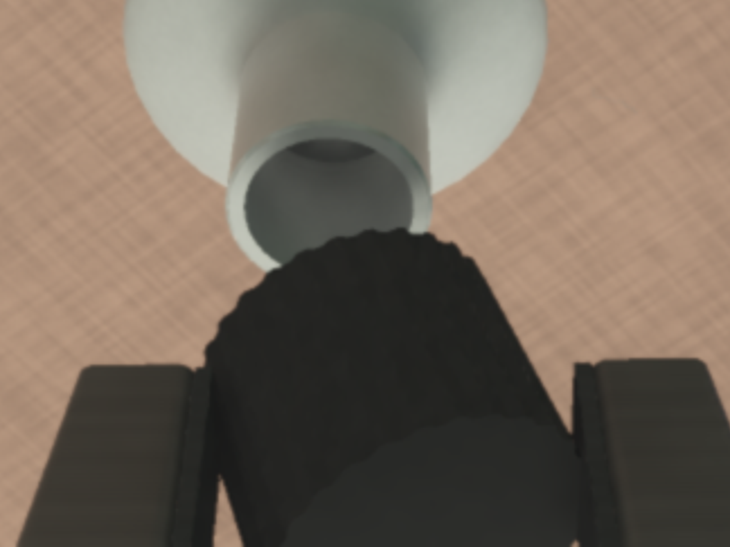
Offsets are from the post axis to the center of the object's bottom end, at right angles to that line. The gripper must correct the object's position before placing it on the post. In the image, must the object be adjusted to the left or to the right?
To the left
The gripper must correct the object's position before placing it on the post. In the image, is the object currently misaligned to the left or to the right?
To the right
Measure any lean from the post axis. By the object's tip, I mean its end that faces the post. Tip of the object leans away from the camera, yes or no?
No
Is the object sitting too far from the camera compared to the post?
No
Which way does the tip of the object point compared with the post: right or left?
Left
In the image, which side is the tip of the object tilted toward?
Left
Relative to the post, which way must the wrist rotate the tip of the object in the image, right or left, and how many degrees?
Right, 20 degrees
